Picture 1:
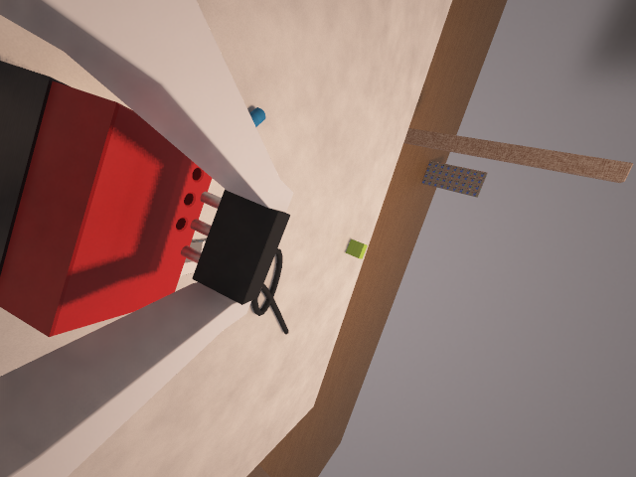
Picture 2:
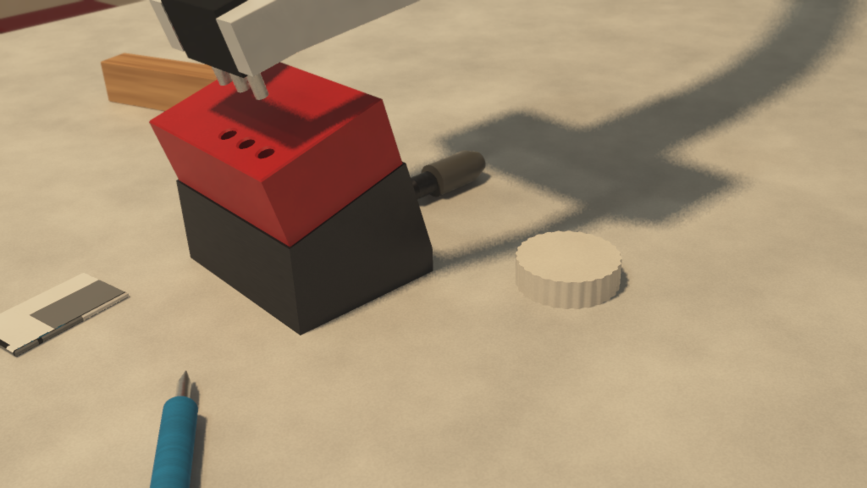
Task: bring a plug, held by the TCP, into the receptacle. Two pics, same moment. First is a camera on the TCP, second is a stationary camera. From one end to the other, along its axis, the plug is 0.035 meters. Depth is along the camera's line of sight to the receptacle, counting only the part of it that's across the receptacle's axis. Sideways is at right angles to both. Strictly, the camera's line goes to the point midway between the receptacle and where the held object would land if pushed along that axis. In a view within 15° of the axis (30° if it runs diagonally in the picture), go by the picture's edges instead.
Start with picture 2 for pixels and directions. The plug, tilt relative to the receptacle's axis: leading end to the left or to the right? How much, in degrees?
right, 1°
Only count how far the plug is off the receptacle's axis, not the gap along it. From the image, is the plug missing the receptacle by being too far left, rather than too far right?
No
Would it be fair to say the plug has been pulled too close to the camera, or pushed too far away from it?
pushed
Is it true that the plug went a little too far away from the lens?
Yes
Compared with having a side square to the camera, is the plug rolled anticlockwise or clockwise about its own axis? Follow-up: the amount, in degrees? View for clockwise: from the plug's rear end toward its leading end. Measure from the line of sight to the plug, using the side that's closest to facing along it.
anticlockwise, 23°
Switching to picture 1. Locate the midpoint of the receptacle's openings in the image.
(190, 199)
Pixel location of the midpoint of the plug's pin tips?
(194, 224)
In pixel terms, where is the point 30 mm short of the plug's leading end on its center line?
(256, 252)
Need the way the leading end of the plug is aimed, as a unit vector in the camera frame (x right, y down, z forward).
[-0.90, -0.38, 0.21]
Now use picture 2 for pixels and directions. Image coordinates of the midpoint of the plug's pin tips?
(243, 88)
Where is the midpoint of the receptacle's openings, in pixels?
(246, 142)
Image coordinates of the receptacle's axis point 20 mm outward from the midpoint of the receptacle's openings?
(224, 92)
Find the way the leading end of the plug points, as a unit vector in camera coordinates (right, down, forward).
[0.25, 0.76, 0.60]
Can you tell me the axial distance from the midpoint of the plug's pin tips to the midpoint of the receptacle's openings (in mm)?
13.7 mm
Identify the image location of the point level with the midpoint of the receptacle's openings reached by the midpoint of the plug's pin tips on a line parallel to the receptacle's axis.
(257, 122)
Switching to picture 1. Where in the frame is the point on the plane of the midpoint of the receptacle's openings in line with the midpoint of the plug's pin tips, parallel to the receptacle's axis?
(168, 212)
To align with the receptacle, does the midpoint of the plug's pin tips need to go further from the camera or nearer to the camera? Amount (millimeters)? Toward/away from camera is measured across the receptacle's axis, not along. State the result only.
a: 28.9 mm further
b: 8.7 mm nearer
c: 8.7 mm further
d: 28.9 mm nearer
c
